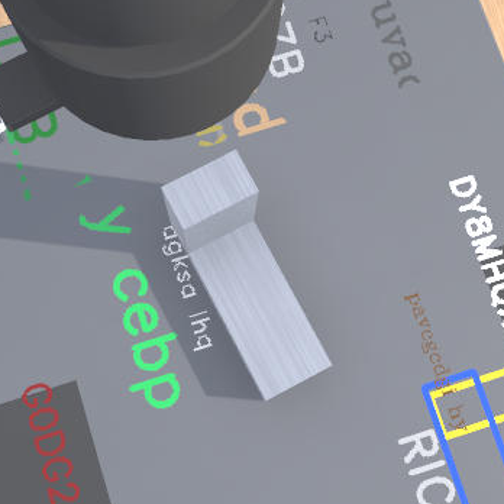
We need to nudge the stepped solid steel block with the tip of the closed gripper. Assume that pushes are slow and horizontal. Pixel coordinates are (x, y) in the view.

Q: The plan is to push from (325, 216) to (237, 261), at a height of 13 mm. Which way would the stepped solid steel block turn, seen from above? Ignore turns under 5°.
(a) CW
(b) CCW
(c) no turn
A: c
